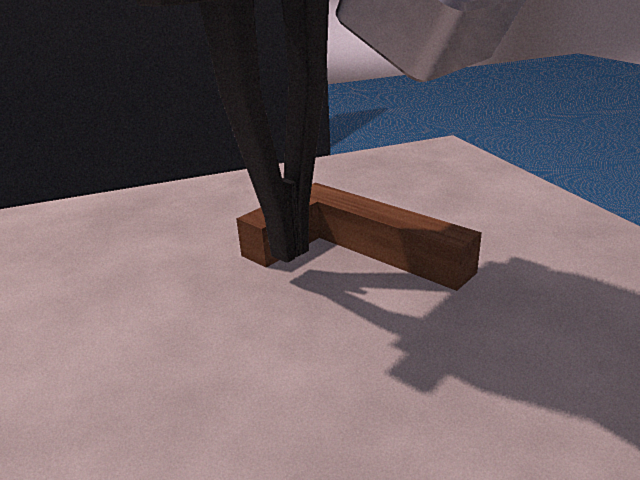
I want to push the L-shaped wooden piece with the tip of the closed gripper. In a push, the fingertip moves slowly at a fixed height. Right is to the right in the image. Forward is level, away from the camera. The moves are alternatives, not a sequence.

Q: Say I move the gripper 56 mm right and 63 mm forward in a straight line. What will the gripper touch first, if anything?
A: The L-shaped wooden piece

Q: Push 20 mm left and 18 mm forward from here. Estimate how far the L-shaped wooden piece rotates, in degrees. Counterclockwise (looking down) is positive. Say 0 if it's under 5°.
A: -13

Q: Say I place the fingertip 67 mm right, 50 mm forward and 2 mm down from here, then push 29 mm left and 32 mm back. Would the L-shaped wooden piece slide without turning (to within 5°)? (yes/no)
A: no

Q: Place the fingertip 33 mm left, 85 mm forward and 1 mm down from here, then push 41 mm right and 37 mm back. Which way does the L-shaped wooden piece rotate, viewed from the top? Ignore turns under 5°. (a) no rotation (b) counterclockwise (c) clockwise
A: a

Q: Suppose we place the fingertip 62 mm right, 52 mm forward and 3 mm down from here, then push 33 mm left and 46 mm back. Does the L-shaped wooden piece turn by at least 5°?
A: Yes.

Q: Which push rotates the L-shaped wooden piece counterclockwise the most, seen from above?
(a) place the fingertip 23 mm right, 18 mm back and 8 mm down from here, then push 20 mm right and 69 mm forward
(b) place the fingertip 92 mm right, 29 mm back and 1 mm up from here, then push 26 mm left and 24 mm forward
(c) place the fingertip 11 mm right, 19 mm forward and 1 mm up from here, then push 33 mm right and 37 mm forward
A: (a)

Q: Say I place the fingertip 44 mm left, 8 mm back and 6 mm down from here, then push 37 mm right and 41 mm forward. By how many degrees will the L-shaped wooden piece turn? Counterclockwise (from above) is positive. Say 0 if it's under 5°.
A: -17

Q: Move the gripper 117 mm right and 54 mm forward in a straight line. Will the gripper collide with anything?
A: Yes

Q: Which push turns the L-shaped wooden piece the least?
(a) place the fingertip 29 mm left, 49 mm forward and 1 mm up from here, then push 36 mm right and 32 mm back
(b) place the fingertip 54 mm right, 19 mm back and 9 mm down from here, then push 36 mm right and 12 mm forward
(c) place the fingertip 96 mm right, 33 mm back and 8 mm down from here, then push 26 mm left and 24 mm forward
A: (c)
